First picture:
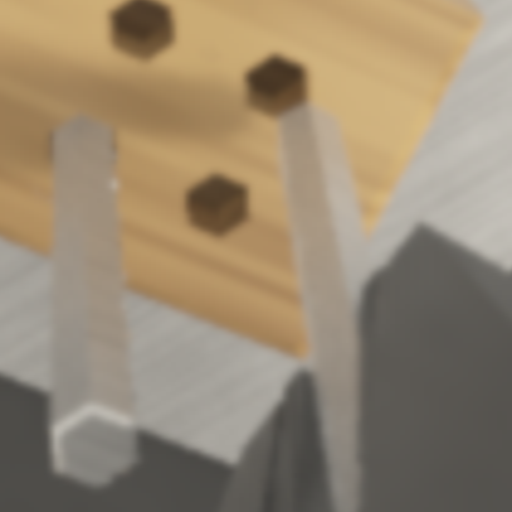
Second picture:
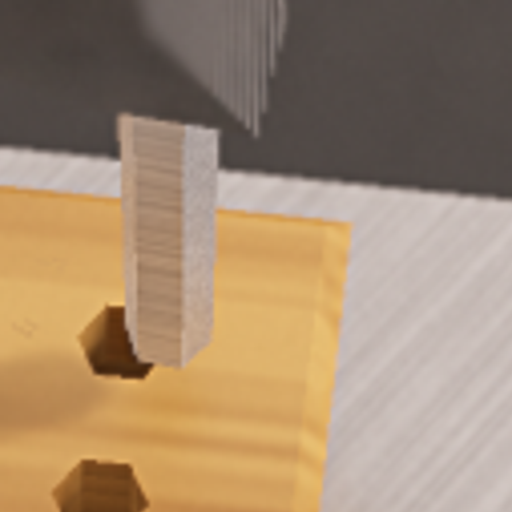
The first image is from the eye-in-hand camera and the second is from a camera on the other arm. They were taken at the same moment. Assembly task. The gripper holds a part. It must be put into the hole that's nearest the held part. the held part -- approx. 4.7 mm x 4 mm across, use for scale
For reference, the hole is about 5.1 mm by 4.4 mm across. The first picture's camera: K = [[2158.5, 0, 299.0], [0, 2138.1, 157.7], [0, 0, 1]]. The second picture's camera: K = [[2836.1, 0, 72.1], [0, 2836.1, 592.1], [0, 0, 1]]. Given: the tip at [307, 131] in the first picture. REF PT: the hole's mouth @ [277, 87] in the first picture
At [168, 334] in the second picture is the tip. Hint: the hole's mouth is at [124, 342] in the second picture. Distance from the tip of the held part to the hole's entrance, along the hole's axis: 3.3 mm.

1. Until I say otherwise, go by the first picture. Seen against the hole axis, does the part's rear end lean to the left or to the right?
left

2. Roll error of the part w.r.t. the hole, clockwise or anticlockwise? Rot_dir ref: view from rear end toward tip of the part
clockwise

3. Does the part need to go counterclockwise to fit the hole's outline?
Yes

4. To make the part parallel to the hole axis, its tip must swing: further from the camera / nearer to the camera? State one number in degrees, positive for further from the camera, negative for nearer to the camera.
3

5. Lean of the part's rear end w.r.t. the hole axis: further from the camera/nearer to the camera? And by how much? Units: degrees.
further, 3°

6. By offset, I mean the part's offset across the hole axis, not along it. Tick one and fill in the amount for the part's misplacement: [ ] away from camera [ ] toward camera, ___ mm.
Away from camera, 3 mm

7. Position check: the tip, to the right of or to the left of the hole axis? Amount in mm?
right, 1 mm

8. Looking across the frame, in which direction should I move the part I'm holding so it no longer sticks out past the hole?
To the left.

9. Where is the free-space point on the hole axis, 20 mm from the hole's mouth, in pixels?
[309, 182]

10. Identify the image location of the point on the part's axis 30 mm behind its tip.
[346, 332]

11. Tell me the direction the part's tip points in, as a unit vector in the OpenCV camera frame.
[-0.07, -0.39, 0.92]

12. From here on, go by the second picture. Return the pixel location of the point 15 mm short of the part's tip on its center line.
[168, 185]

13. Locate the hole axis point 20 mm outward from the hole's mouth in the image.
[123, 116]

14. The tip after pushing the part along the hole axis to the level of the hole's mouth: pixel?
[167, 367]

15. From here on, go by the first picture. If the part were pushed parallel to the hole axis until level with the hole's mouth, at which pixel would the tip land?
[301, 117]
